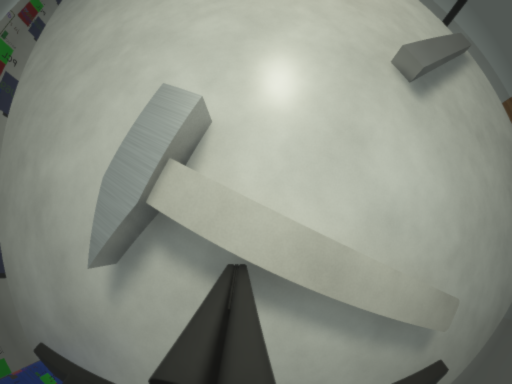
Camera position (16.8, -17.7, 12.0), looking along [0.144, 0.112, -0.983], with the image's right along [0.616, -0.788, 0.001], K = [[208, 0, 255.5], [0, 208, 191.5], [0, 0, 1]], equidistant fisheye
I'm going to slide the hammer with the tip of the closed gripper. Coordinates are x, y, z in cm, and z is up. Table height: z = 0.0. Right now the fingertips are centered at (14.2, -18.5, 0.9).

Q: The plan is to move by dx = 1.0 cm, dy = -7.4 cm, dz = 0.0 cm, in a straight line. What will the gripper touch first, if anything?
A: Nothing

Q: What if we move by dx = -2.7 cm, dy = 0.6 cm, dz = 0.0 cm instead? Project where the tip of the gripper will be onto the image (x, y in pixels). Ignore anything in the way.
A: (200, 303)

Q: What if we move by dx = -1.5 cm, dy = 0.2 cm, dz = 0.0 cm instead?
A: (219, 294)
